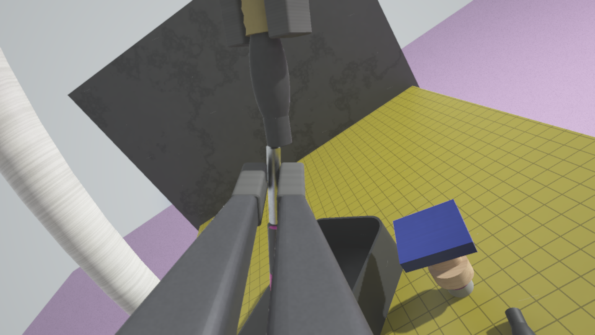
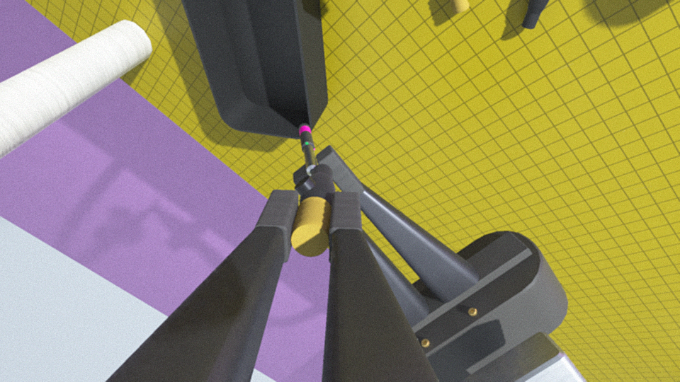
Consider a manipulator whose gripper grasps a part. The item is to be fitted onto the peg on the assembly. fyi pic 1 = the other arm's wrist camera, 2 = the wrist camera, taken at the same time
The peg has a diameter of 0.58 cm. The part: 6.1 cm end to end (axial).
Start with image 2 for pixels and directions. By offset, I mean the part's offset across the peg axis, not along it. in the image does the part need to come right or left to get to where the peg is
left
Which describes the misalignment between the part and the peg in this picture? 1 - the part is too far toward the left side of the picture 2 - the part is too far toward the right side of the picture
2
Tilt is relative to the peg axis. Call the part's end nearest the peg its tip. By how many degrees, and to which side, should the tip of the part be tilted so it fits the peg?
9° to the left
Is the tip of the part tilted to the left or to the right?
The tip is tilted to the right.
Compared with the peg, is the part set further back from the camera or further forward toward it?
Further back
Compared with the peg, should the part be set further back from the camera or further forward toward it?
Further forward
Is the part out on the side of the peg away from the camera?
Yes
